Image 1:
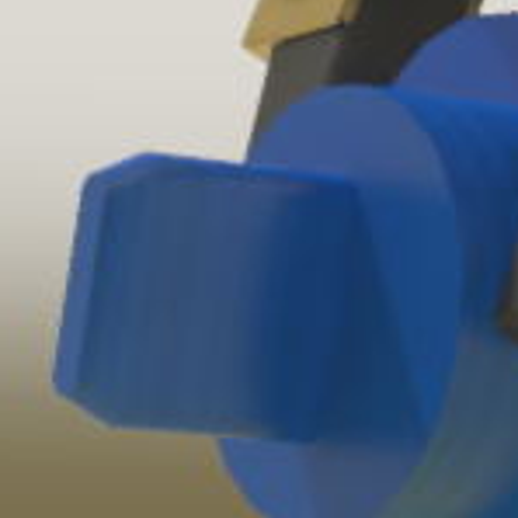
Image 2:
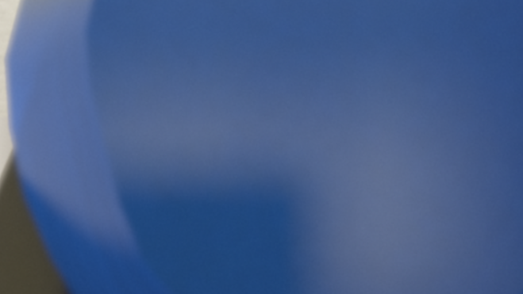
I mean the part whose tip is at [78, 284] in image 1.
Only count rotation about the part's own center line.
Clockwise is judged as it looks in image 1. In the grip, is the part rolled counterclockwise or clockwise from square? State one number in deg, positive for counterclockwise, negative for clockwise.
-15
